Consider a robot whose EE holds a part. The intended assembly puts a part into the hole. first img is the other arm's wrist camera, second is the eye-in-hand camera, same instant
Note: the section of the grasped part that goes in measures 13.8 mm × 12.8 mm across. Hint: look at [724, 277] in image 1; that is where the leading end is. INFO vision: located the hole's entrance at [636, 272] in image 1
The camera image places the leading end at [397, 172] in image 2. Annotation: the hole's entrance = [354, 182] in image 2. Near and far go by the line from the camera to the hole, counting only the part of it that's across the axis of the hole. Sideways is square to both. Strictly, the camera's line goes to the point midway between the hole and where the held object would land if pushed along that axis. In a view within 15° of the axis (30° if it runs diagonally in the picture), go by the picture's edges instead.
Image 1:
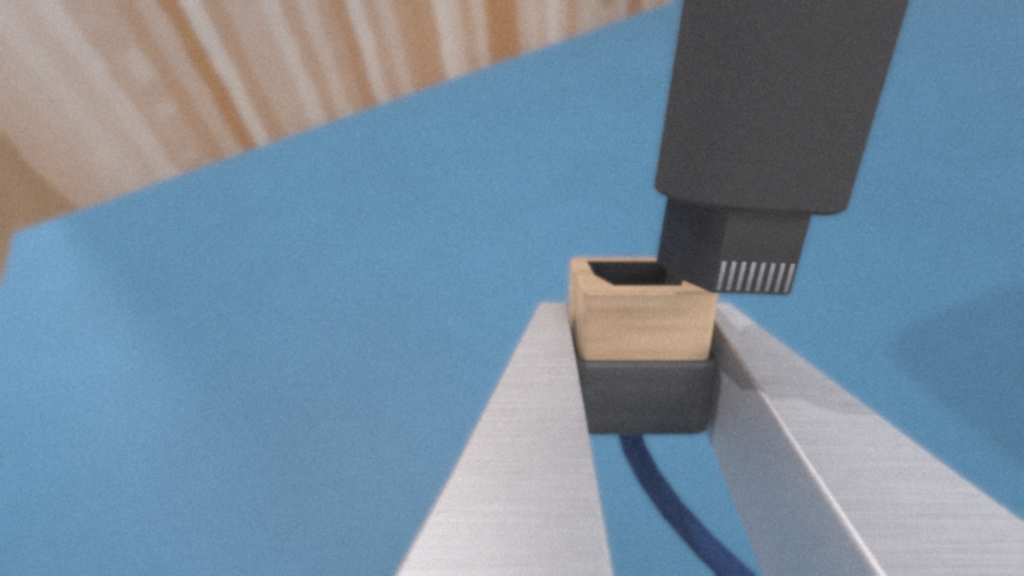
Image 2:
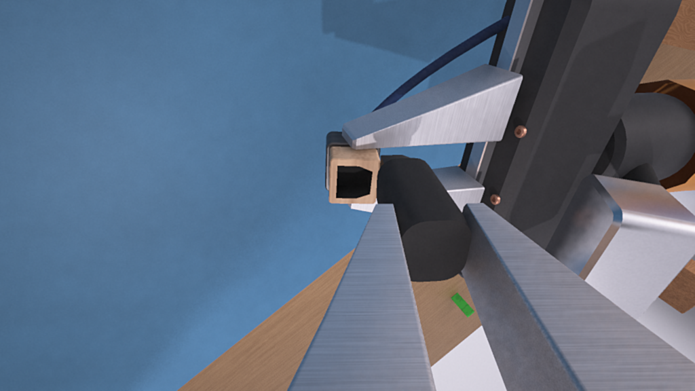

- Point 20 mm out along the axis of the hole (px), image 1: [648, 145]
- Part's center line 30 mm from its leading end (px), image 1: [781, 19]
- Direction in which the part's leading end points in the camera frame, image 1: [-0.06, 0.94, 0.33]
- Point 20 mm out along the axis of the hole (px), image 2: [358, 213]
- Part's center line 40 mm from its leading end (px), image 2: [427, 238]
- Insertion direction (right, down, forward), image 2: [-0.06, -0.54, 0.84]
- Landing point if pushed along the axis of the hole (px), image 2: [394, 166]
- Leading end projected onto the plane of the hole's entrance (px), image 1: [719, 306]
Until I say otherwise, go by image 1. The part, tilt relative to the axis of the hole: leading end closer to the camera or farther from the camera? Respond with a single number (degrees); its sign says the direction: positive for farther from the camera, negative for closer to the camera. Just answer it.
-1
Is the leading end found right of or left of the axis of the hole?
Right
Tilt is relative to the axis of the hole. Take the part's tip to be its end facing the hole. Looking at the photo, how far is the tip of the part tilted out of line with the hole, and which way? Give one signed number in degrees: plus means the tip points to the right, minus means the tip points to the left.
-3°
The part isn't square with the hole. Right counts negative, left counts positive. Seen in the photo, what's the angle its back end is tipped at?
-3°
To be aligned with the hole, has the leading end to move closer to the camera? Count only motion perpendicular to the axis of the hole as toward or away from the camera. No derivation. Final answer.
No
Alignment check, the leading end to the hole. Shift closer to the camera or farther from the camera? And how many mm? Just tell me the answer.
Farther, 11.5 mm
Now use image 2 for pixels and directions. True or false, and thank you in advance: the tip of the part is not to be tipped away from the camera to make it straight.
True
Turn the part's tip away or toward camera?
toward
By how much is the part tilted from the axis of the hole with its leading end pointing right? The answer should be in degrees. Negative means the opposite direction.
-1
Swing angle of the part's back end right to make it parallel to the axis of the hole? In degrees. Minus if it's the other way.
-1
